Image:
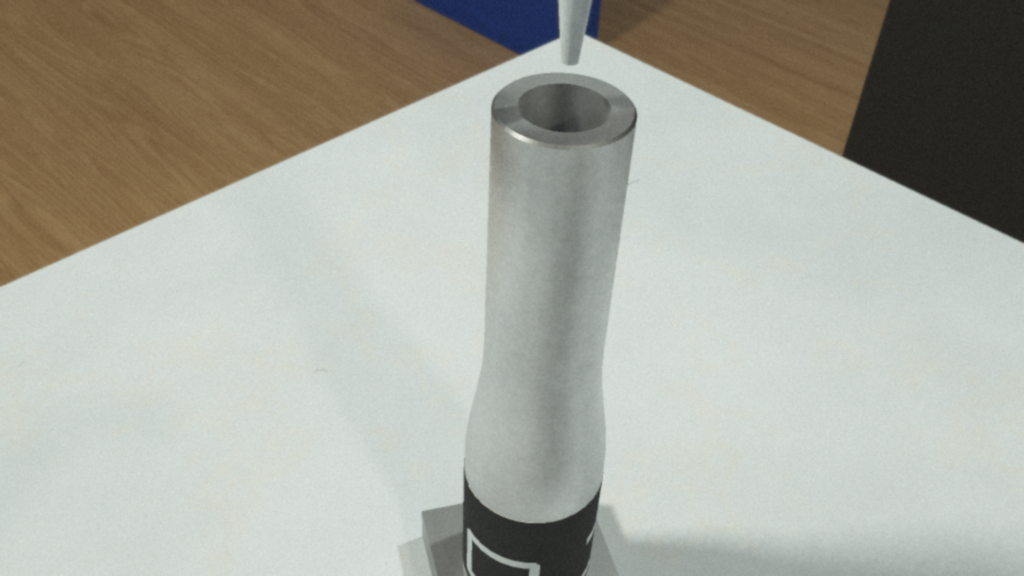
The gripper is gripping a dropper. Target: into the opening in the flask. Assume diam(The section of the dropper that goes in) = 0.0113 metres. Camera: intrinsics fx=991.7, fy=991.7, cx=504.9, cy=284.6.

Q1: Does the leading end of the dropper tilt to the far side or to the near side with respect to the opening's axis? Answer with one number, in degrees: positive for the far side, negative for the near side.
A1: 0
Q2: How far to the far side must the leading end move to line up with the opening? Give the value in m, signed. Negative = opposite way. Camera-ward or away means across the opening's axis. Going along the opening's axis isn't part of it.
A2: -0.0018
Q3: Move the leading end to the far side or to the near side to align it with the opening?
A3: near side
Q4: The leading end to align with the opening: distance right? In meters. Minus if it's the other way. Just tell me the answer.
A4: -0.0002
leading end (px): (569, 61)
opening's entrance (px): (564, 107)
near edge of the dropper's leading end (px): (569, 65)
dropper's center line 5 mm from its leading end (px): (573, 24)
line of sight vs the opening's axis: 60°
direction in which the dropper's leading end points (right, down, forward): [-0.04, 0.76, 0.65]
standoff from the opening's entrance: 0.0056 m
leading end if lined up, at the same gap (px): (567, 67)
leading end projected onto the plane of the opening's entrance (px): (566, 100)
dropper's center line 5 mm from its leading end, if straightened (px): (573, 24)
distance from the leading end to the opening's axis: 0.0018 m
